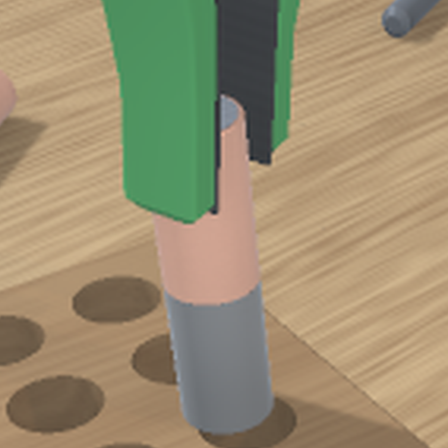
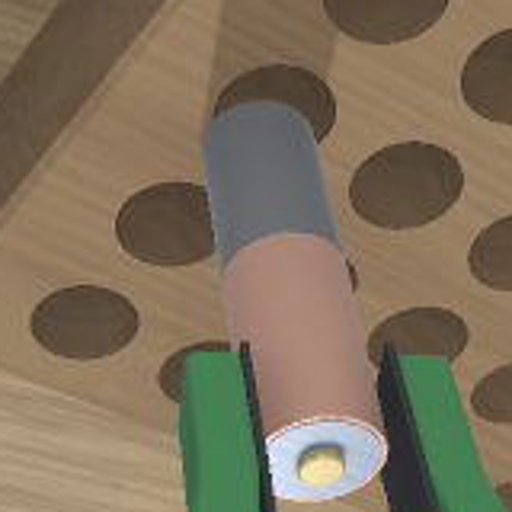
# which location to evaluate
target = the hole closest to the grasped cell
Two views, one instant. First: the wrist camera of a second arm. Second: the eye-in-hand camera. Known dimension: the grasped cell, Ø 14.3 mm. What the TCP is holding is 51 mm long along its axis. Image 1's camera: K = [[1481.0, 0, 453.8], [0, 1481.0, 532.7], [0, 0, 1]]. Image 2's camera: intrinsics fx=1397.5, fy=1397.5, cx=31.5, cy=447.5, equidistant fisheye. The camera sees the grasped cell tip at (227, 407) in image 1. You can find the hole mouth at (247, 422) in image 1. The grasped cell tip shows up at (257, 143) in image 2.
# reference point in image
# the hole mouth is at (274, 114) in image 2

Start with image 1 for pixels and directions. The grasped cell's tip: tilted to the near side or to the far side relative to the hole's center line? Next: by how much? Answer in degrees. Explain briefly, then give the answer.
If it were straight, the grasped cell would be seen about 54° from end-on
It's seen about 53° from end-on
Its rear end leans 54 - 53 = 1° to the near side, so its tip points to the far side
Answer: Far side, 1 deg
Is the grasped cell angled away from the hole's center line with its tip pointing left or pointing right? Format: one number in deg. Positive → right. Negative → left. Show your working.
Tip at (227, 407)
30 mm back along its center line: (207, 242)
If it were straight, that would be at (209, 240)
The difference has a component of 2.1 px left
At about 6.99 px/mm, that's 2.1 / 6.99 = 0.3 mm
Its rear end leans asin(0.3 / 30) = 1° that way, so its tip points right
Answer: 1
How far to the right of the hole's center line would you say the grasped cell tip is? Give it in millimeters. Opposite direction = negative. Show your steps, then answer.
Tip at (227, 407), hole at (247, 422)
Gap along the axis ≈ 0.3 mm
Pushed straight in, it lands at (227, 409)
Its miss has a component of 17.8 px left
Scale that way ≈ 6.42 px/mm
Offset = 17.8 / 6.42 = 2.8 mm
Answer: -2.8
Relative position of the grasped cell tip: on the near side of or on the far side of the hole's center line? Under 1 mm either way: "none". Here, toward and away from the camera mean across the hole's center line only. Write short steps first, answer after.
Image 1: tip at (227, 407), hole at (247, 422)
Image 2: tip at (257, 143), hole at (274, 114)
Let g be the gap along the axis, d the offset away from image 1's camera, and s the offset to the right in image 1
s ≈ -2.8 mm
In image 1 it looks 2.5 mm out along the axis: 0.8 g + 0.6 d = 2.5
In image 2 it looks -2.9 mm across the axis (right is positive): -0.96 d - 0.29 s = -2.9
Solving: g = 0.2 mm, d = 3.9 mm
Answer: Far side
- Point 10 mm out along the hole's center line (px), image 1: (241, 369)
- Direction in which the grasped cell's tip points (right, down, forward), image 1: [0.00, 0.74, 0.67]
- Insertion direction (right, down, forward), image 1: [-0.01, 0.75, 0.66]
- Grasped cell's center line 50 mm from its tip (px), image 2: (320, 462)
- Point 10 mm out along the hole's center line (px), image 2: (285, 167)
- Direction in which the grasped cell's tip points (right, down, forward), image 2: [-0.02, -0.79, 0.62]
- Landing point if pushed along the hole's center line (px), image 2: (256, 141)
